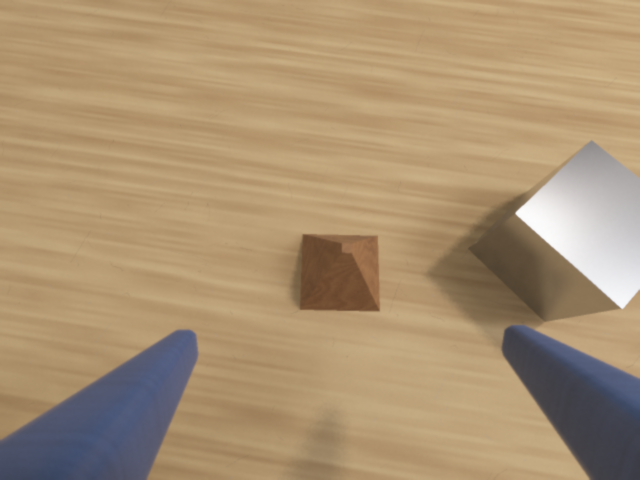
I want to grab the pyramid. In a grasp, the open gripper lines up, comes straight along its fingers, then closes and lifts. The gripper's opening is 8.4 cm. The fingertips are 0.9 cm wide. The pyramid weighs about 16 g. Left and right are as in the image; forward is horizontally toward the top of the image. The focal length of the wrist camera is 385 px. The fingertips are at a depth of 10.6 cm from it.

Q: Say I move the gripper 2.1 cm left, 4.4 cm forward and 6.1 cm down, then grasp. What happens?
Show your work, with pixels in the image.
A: Open fingertips: [199, 250] and [383, 248]
Their height above the table: 2.6 cm
Way in: clear.
The fingers overlap it by 1.8 cm from their tips.
Width at the pads: 1.9 cm
Once gripped, the pads press on it about 25° from head-on.
Weight: about 16 g
Center of mass: [341, 266]
The pads can hold that.
Answer: It's held firmly, and lifts cleanly.

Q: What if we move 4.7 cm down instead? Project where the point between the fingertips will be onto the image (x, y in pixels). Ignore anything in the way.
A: [340, 348]

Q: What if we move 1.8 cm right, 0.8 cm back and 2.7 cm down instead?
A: [396, 370]

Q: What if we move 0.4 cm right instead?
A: [366, 342]

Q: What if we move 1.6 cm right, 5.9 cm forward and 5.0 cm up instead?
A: [446, 21]
